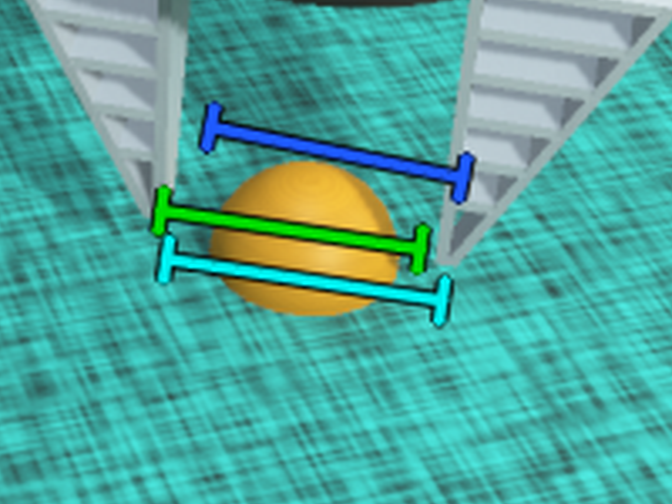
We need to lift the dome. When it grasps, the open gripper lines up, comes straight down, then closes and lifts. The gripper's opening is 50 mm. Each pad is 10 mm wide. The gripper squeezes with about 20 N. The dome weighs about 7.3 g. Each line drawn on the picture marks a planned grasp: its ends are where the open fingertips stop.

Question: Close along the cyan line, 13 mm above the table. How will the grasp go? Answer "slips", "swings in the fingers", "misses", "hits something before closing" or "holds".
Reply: misses
